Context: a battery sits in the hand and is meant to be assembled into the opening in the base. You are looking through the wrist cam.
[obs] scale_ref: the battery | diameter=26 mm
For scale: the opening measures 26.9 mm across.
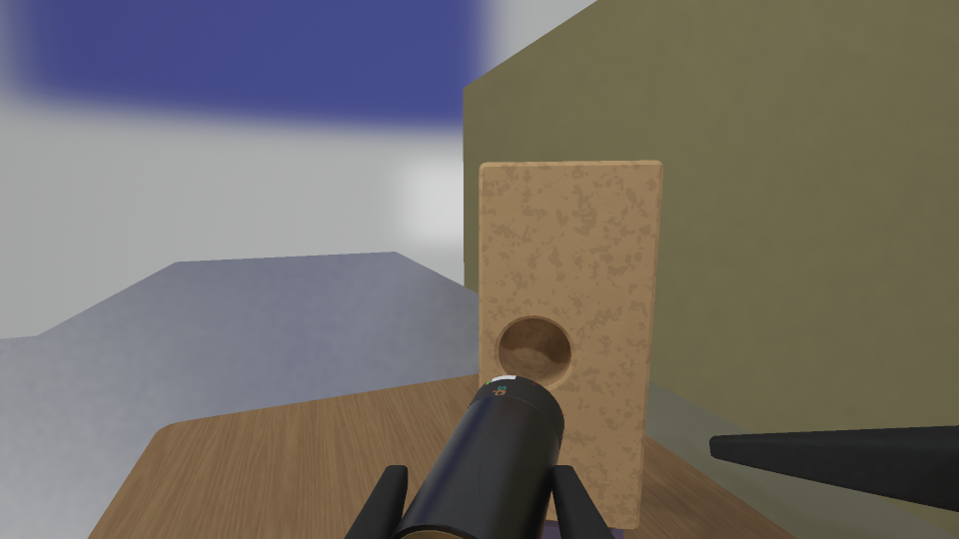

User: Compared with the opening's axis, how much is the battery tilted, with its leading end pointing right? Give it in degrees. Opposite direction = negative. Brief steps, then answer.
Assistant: Leading end at (517, 417)
30 mm back along its center line: (485, 499)
If it were straight, that would be at (506, 489)
The difference has a component of 19.6 px left
At about 4.8 px/mm, that's 19.6 / 4.8 = 4.1 mm
Its tail end leans asin(4.1 / 30) = 8° that way, so its leading end points right
Final answer: 8
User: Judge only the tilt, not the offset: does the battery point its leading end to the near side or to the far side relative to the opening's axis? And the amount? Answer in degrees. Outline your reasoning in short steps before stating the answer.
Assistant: If it were straight, the battery would be seen about 29° from end-on
It's seen about 37° from end-on
Its tail end leans 37 - 29 = 8° to the far side, so its leading end points to the near side
Final answer: 8° to the near side
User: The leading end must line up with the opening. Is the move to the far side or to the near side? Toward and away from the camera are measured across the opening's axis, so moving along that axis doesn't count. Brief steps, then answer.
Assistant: Leading end at (517, 417), opening at (534, 354)
Gap along the axis ≈ 40.6 mm
Pushed straight in, it lands at (525, 362)
Its miss has a component of 9.1 px to the far side
Scale that way ≈ 2.58 px/mm
Offset = 9.1 / 2.58 = 3.5 mm
Final answer: near side
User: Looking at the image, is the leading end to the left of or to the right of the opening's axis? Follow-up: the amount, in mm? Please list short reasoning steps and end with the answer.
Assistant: Leading end at (517, 417), opening at (534, 354)
Gap along the axis ≈ 40.6 mm
Pushed straight in, it lands at (525, 362)
Its miss has a component of 7.4 px left
Scale that way ≈ 2.75 px/mm
Offset = 7.4 / 2.75 = 2.7 mm
Final answer: 2.7 mm left
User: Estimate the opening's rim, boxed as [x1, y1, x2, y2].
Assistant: [498, 319, 571, 389]
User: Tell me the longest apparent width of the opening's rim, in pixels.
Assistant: 74
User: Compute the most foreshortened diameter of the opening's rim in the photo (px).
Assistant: 69
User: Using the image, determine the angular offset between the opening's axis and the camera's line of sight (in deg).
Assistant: 21
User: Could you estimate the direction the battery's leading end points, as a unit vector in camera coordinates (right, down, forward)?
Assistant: [0.31, -0.26, 0.91]
